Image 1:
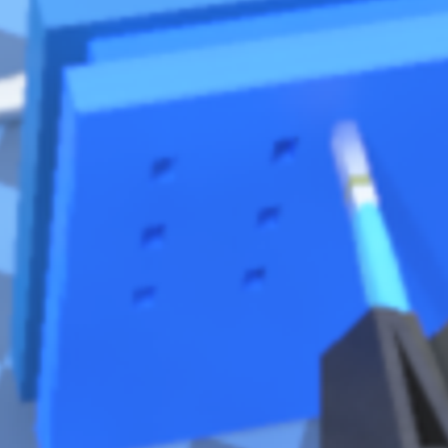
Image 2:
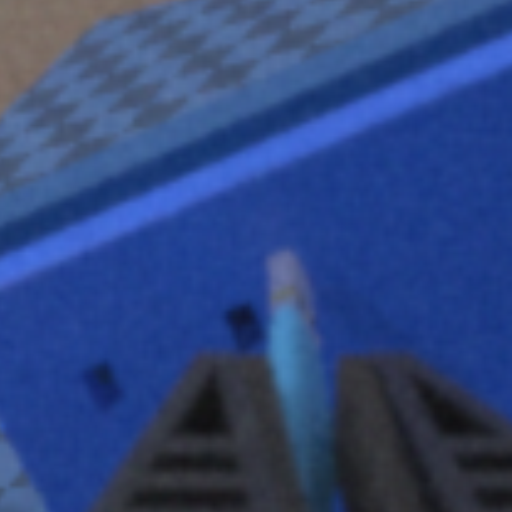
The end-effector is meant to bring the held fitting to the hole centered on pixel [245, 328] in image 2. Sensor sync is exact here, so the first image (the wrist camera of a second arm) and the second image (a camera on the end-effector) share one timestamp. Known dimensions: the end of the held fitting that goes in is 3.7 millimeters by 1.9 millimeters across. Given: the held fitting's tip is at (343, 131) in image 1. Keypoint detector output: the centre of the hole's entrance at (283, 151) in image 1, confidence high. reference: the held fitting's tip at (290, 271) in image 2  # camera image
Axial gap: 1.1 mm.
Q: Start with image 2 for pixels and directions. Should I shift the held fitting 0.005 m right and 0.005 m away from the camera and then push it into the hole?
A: No. That move goes the wrong way. Tilt the held fitting's rear end 5° right and 2° toward the camera, pivoting on its tip. Turn it 4° clockwise, as seen from its rear end. Shift the held fitting 0.005 m left and 0.005 m away from the camera. Then guide it straight in.
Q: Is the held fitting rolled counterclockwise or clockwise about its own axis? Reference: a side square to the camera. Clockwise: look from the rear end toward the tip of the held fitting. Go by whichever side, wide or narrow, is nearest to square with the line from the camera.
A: counterclockwise
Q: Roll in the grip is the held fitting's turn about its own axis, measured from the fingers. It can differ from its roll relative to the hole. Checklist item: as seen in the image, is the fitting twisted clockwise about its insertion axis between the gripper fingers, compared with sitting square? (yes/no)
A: No
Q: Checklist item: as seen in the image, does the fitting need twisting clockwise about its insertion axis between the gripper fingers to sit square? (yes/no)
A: Yes
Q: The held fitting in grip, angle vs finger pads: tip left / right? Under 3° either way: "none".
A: right
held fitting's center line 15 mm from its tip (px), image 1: (377, 264)
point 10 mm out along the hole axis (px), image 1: (314, 235)
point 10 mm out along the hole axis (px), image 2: (258, 386)
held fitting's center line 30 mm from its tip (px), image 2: (306, 490)
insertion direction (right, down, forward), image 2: [0.00, -0.39, 0.92]
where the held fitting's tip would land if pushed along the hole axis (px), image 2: (288, 265)
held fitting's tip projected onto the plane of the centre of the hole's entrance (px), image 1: (339, 122)
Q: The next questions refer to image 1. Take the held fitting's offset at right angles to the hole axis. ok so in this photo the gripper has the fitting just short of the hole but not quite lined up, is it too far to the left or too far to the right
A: too far to the right
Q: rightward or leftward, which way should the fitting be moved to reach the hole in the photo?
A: leftward
